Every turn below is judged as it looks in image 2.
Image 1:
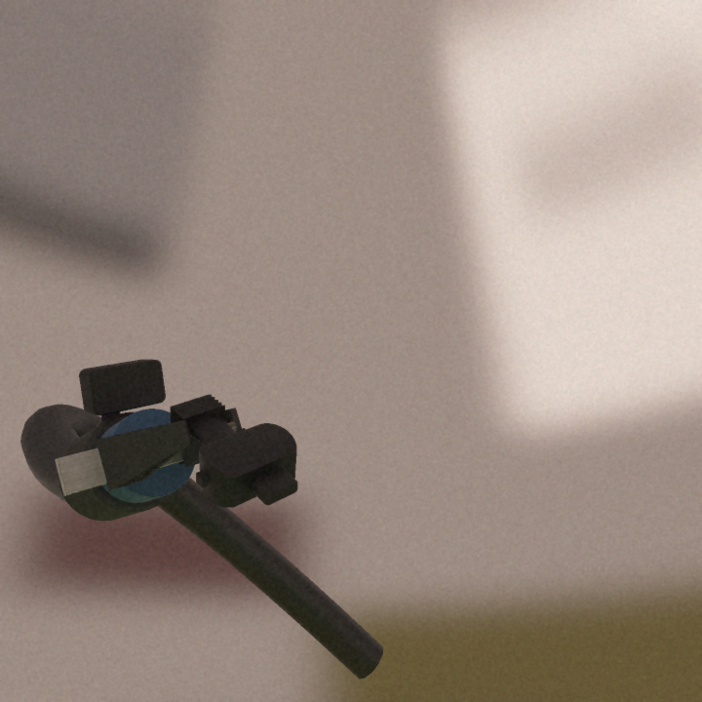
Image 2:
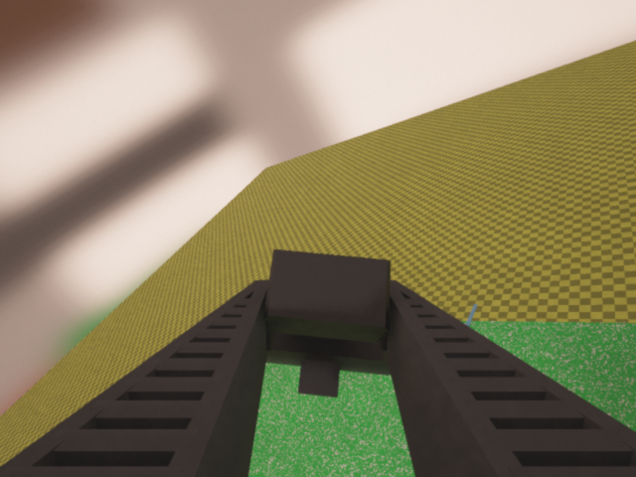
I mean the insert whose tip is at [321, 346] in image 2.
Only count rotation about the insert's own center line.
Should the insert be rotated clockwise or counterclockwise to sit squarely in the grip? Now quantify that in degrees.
6° counterclockwise
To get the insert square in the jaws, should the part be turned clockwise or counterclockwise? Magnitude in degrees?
6° counterclockwise
